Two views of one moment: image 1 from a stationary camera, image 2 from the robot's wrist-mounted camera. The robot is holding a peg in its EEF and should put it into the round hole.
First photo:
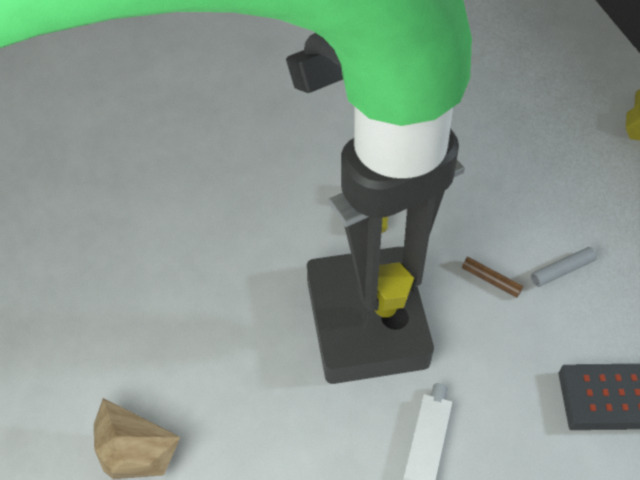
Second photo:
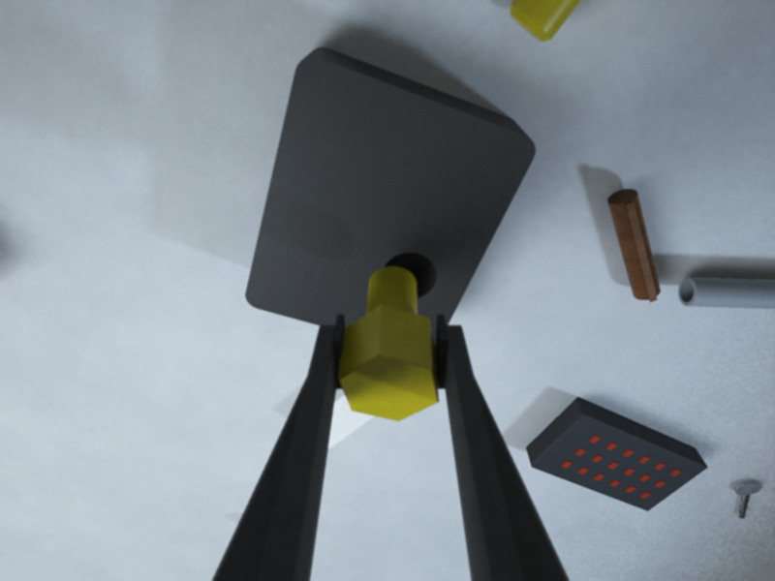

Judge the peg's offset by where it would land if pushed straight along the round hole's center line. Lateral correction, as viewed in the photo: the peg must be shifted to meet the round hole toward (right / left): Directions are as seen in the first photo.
Right
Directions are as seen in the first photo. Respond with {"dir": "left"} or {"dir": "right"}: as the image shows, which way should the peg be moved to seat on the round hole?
{"dir": "right"}
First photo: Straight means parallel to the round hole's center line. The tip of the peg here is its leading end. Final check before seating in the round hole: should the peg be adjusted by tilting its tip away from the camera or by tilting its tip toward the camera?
It should be adjusted by tilting its tip 7° toward the camera.
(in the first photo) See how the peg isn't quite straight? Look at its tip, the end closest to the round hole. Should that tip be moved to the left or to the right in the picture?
Right
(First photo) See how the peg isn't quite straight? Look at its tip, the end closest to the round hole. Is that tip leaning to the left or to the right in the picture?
Left
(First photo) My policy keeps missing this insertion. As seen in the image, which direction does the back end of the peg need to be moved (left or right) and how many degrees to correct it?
Left, 4 degrees
